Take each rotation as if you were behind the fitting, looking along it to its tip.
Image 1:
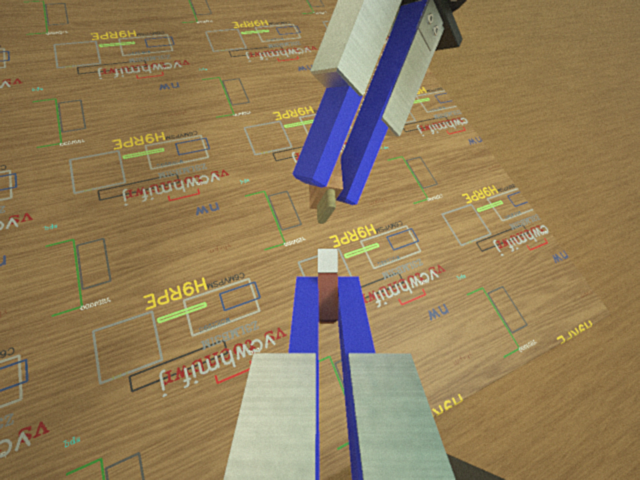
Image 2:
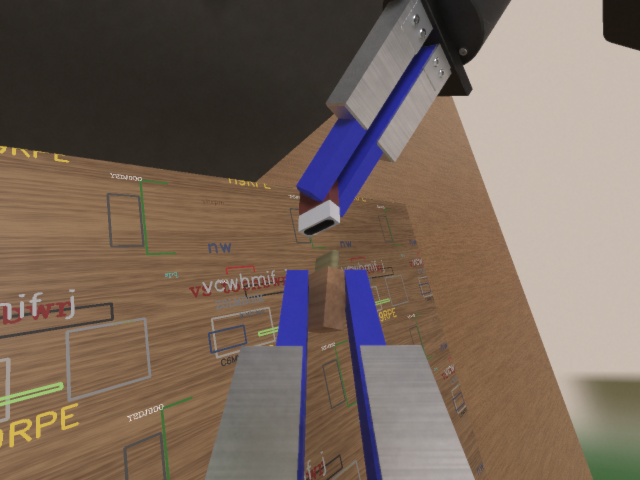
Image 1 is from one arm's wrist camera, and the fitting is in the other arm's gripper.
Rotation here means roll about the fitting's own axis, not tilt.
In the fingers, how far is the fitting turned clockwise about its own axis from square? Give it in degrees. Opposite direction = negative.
30
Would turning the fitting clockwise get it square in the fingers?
no
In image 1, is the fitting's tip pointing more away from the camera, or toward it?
toward
